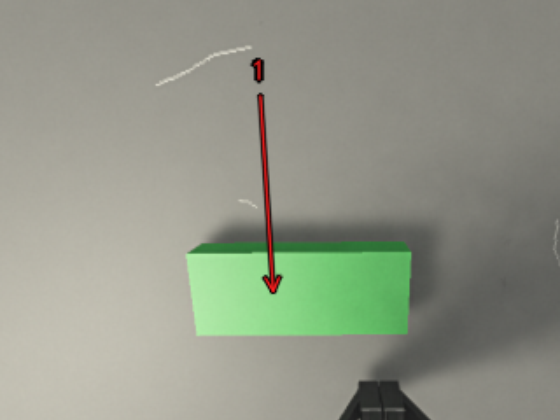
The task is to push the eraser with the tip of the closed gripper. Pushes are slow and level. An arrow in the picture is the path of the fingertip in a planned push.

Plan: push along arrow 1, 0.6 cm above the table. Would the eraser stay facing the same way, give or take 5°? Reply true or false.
false
